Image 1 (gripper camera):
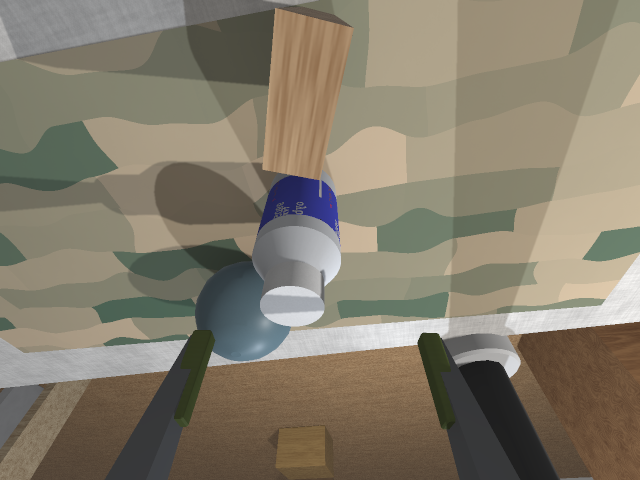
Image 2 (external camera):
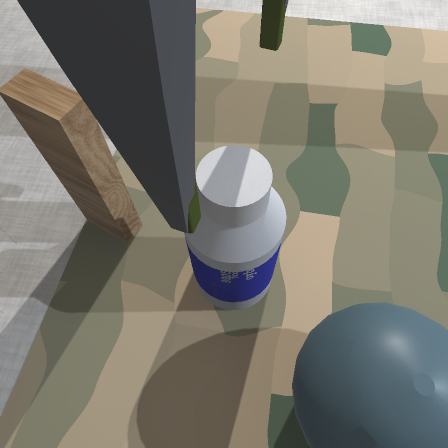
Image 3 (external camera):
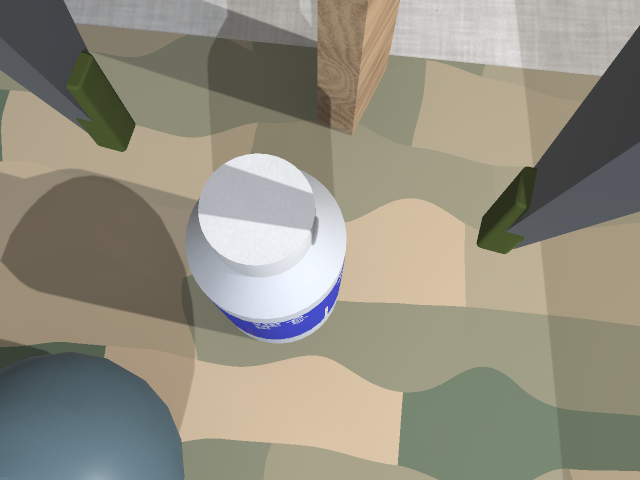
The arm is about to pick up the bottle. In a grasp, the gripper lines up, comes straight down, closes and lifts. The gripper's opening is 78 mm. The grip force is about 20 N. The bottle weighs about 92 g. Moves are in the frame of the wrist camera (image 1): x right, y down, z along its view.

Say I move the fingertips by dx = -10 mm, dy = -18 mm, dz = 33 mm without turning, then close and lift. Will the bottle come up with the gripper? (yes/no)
yes
